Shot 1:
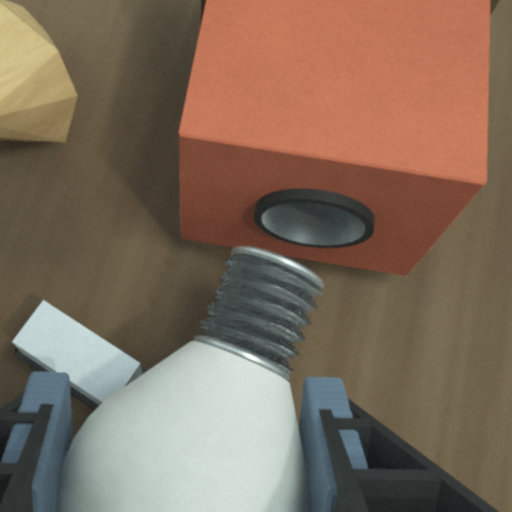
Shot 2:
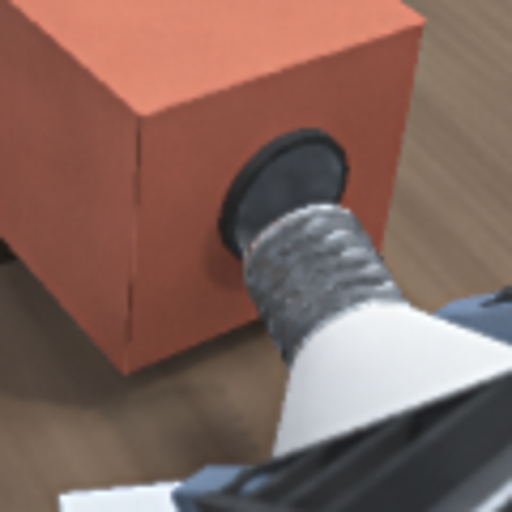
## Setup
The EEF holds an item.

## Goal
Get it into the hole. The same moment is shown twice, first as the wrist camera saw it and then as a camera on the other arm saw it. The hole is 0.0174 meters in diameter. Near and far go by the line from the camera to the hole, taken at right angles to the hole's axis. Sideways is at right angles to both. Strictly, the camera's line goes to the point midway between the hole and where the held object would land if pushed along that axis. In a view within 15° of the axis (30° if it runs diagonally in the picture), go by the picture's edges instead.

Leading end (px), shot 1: [278, 266]
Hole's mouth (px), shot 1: [312, 225]
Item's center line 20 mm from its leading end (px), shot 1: [232, 380]
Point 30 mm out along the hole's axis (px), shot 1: [291, 403]
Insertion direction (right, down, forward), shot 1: [0.17, -0.90, 0.40]
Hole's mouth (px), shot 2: [289, 202]
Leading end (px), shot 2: [300, 250]
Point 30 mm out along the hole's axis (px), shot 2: [442, 341]
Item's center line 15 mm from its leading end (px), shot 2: [349, 340]
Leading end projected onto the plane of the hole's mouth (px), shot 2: [260, 213]
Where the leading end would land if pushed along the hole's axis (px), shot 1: [284, 220]
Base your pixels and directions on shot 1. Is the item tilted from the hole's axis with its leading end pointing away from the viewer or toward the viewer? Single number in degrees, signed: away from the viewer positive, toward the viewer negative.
-6
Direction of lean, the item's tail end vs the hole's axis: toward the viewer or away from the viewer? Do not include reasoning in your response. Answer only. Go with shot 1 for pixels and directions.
Away
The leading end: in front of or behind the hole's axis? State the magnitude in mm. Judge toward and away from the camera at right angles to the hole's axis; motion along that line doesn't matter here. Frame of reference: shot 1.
0.4 mm in front
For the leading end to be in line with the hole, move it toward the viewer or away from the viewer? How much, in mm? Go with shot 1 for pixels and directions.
0.4 mm away
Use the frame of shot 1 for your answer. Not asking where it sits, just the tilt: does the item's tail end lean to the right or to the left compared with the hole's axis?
Left
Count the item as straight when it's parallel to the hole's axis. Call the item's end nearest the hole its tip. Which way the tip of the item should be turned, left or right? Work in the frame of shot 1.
It should be turned to the left.
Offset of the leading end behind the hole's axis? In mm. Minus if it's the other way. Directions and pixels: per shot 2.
-3.1
